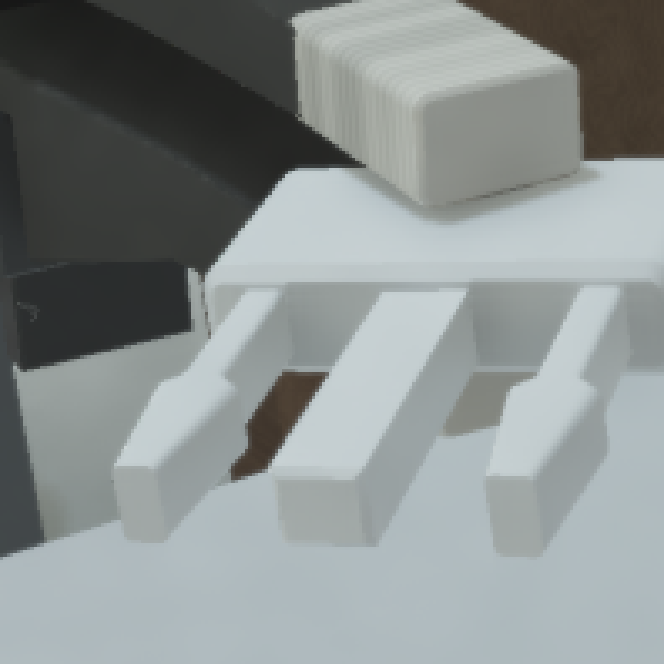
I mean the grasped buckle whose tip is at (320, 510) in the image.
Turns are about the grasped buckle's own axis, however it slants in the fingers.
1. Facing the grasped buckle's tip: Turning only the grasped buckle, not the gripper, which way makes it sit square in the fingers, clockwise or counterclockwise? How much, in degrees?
clockwise, 4.6°
